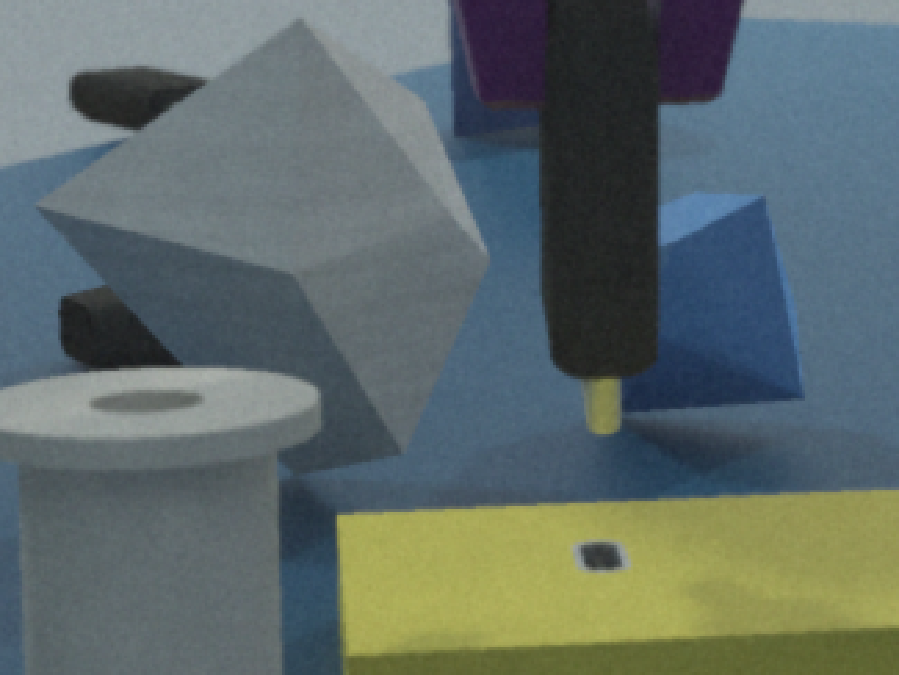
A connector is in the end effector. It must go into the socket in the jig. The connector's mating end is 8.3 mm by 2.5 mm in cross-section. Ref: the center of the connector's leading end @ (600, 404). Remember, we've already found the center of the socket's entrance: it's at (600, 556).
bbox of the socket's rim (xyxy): [578, 543, 623, 570]
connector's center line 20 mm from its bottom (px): (598, 185)
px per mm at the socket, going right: 13.1
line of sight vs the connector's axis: 53.3°
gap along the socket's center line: 1.19 cm
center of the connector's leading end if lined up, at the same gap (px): (598, 404)
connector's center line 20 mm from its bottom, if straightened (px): (596, 145)
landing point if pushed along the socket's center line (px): (602, 556)

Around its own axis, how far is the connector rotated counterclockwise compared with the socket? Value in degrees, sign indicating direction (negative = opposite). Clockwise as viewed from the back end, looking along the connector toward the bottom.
0.9

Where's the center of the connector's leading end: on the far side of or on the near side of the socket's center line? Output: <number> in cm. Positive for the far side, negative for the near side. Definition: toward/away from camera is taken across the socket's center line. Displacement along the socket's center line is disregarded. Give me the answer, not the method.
0.01

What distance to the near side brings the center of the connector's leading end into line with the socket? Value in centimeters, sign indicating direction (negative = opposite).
0.01

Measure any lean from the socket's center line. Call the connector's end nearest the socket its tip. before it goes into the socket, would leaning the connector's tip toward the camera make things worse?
no

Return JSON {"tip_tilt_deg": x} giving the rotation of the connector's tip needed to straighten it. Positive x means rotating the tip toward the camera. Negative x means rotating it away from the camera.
{"tip_tilt_deg": 24.8}
